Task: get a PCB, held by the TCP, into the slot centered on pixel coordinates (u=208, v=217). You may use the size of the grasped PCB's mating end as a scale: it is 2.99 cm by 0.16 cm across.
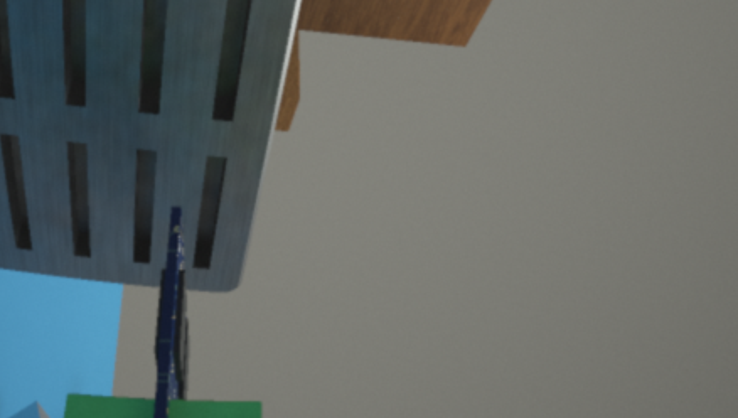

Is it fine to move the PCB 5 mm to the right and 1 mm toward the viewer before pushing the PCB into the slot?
Not yet. Twist the PCB 6° clockwise, as seen from its rear end. Then make that move, and push it straight in.
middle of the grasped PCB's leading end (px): x=179, y=262
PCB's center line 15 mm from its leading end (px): x=174, y=335
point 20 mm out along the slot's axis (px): x=204, y=310

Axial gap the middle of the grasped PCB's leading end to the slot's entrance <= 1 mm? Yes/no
no
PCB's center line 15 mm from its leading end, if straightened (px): x=174, y=335
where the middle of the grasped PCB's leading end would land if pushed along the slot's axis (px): x=183, y=219
